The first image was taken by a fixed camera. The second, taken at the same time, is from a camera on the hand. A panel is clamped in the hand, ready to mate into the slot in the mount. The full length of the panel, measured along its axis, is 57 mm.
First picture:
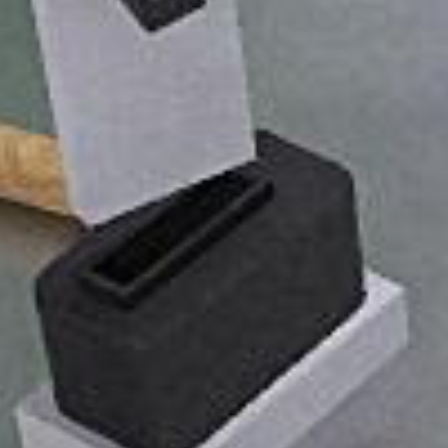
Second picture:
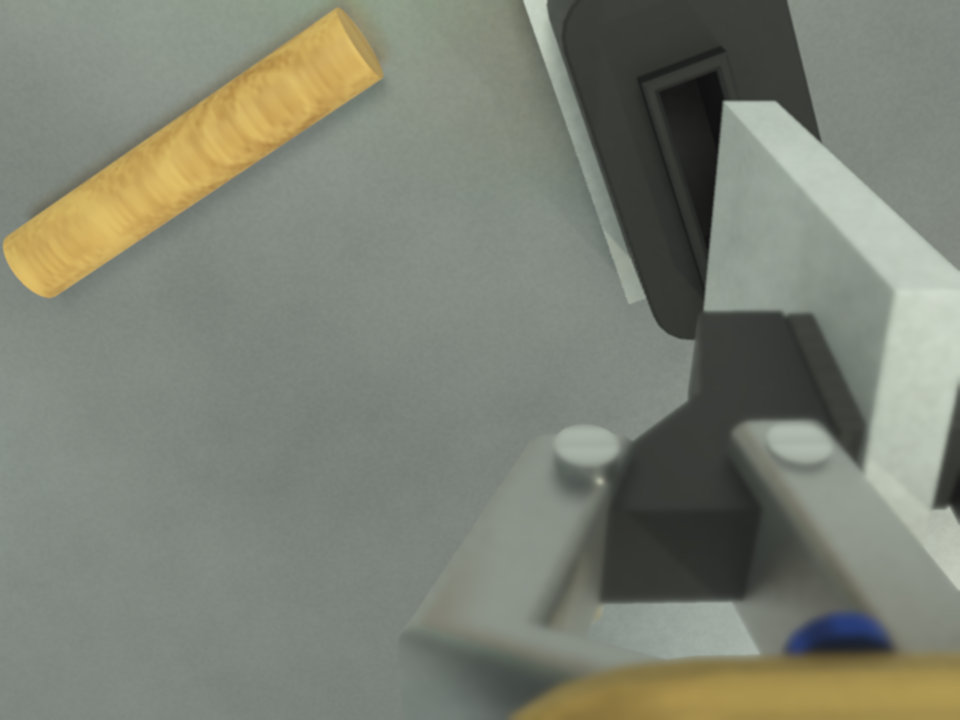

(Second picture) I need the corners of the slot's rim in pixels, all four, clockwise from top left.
x=659, y=92, x=717, y=70, x=776, y=281, x=722, y=300
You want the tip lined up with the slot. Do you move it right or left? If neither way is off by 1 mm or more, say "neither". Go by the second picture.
neither
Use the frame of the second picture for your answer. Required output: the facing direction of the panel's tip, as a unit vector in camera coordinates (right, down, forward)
[-0.02, -0.45, 0.89]
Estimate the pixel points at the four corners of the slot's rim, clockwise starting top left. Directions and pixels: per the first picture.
x=88, y=266, x=221, y=163, x=256, y=180, x=124, y=284
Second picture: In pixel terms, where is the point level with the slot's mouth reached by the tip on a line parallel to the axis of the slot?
x=721, y=195
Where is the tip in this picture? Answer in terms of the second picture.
x=736, y=217
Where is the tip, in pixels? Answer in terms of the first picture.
x=164, y=182
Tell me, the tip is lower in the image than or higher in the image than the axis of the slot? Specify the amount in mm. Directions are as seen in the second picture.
Lower, 0.6 mm
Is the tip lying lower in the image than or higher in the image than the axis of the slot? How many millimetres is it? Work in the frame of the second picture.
Lower, 0.6 mm
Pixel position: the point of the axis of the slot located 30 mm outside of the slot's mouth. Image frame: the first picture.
x=150, y=73
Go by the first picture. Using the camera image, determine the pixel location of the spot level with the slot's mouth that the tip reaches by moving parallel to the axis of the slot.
x=171, y=224
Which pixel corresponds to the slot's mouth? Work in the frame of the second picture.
x=720, y=191
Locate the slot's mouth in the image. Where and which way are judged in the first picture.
x=174, y=222
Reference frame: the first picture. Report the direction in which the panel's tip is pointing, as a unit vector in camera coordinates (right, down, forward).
[-0.04, 0.78, 0.63]
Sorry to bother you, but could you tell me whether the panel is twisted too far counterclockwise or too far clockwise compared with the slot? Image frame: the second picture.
Clockwise
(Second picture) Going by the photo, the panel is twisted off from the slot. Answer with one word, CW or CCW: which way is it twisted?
CW
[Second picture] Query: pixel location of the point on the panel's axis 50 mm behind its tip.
x=873, y=417
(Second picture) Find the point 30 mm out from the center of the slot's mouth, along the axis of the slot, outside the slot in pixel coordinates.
x=781, y=279
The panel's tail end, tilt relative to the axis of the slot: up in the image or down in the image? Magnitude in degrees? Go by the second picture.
0°
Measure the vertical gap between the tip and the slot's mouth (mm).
8.7 mm
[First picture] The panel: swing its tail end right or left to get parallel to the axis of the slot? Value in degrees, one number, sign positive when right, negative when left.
0
